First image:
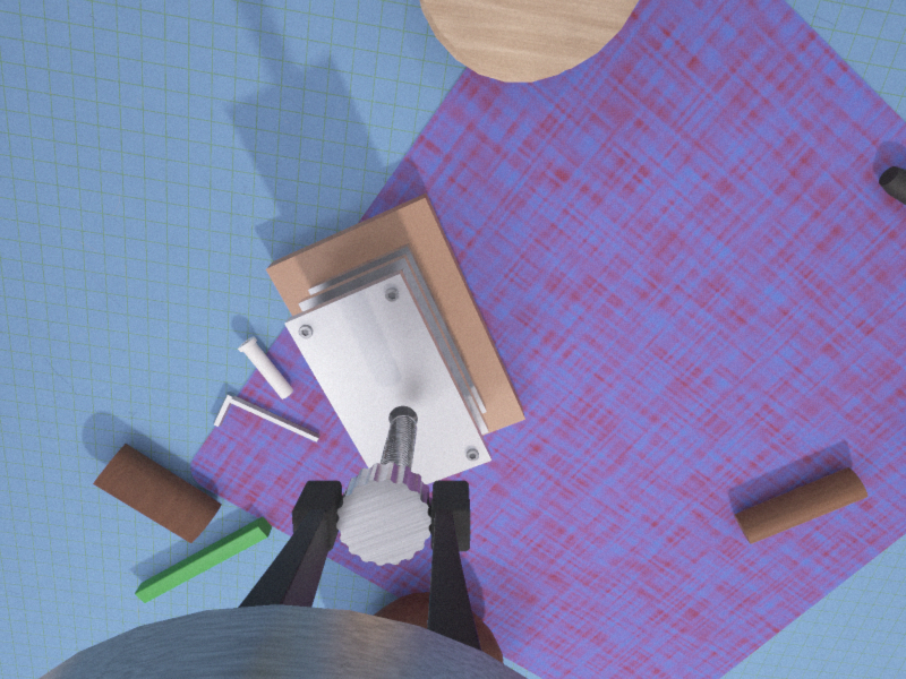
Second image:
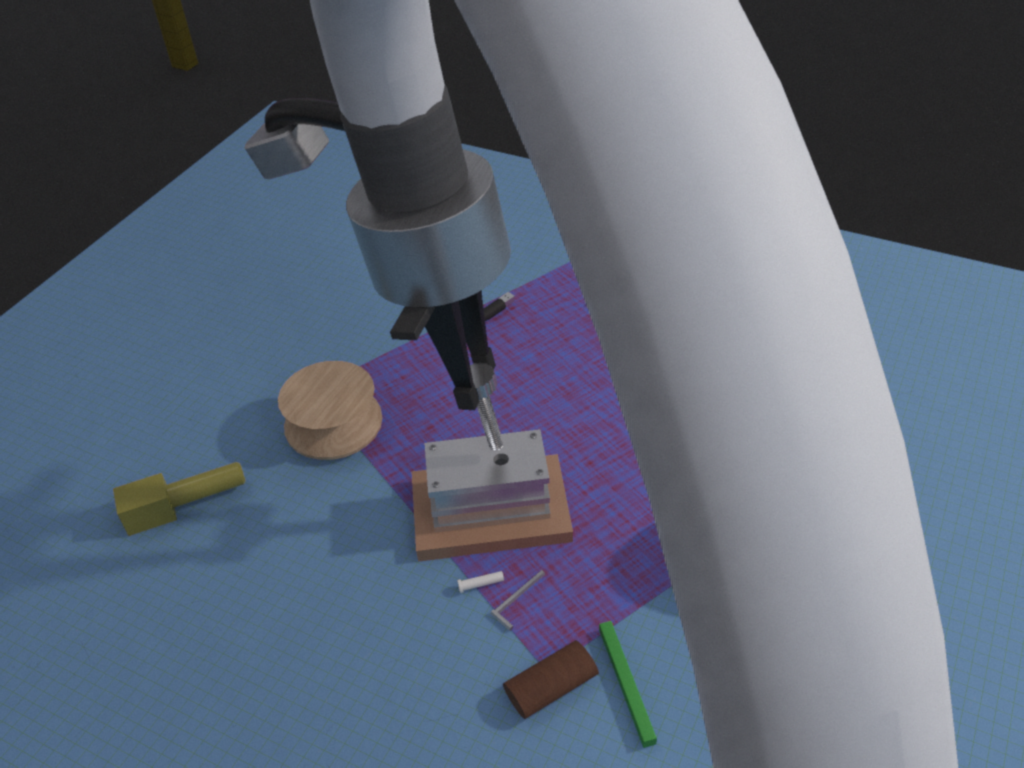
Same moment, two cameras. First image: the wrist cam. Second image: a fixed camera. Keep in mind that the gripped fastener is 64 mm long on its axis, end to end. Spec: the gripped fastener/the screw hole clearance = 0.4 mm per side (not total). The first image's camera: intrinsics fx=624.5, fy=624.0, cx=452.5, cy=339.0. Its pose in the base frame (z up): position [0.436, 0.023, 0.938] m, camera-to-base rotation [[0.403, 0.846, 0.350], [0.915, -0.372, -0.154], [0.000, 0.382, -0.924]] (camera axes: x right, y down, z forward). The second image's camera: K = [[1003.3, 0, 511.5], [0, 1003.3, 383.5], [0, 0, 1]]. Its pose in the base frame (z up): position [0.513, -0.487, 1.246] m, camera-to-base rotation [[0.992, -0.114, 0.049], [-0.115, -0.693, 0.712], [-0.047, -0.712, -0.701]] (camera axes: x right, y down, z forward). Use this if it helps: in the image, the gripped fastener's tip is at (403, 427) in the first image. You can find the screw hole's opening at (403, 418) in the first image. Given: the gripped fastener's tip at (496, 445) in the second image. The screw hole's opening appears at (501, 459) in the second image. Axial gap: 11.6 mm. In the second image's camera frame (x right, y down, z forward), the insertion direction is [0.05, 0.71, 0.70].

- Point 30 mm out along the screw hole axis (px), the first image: (396, 464)
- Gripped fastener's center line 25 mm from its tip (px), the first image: (397, 458)
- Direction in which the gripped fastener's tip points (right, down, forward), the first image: [0.00, -0.24, 0.97]
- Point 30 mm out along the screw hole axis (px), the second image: (498, 428)
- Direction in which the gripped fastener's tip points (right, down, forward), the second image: [0.19, 0.73, 0.66]
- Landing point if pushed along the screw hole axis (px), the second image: (497, 457)
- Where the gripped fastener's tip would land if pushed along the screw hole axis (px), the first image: (405, 411)
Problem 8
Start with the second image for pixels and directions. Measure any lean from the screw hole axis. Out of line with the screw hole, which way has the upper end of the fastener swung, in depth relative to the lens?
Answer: Away from the lens
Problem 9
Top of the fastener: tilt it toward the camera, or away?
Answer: Toward
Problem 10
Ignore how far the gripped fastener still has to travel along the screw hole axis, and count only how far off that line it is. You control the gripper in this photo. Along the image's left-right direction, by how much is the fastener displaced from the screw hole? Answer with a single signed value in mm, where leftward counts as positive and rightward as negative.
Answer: +2.4 mm
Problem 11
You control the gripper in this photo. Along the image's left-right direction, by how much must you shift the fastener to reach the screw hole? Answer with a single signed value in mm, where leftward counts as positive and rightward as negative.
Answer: -2.4 mm
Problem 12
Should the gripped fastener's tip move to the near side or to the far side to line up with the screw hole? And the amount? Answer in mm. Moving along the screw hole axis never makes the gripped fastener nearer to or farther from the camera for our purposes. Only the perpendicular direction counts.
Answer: Near side, 2.1 mm
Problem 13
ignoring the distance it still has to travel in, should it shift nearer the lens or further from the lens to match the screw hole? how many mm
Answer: nearer the lens, 2.1 mm
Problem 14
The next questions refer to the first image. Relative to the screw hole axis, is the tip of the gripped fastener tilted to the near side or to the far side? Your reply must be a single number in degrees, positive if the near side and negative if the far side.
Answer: -9
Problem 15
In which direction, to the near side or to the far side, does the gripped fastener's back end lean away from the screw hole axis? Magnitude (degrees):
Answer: Near side, 9°
